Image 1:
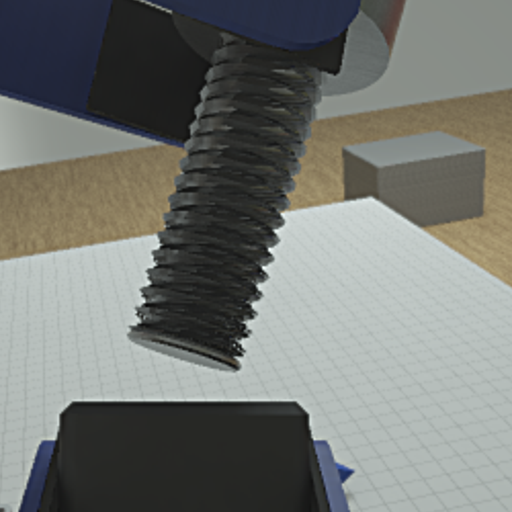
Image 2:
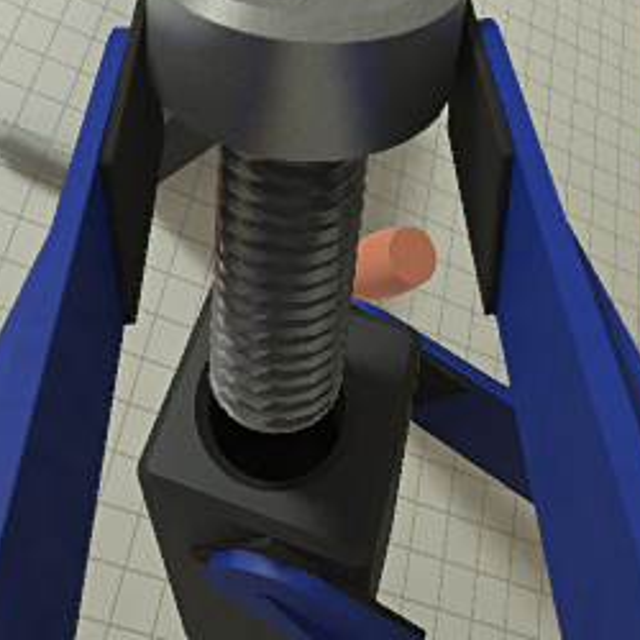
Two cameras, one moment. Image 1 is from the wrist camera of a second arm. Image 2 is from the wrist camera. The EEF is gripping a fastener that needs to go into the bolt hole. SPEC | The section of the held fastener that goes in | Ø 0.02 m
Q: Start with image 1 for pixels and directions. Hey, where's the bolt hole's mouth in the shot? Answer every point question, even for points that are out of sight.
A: (181, 403)

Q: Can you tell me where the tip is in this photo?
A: (182, 355)

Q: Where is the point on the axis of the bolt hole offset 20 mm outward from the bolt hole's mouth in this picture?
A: (181, 280)

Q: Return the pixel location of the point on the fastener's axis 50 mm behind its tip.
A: (267, 73)

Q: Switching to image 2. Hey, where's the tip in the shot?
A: (275, 375)

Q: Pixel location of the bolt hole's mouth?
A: (277, 399)

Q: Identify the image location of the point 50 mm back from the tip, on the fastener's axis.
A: (297, 100)

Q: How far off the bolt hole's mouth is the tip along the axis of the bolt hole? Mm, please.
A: 7.7 mm

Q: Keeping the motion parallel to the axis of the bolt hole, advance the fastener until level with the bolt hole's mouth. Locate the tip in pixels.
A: (277, 397)

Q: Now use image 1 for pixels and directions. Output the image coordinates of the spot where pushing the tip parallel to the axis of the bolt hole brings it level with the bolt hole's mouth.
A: (182, 403)

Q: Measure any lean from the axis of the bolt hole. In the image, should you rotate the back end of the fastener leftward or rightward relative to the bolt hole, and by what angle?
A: Leftward, 17°

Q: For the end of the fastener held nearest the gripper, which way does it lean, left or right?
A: right
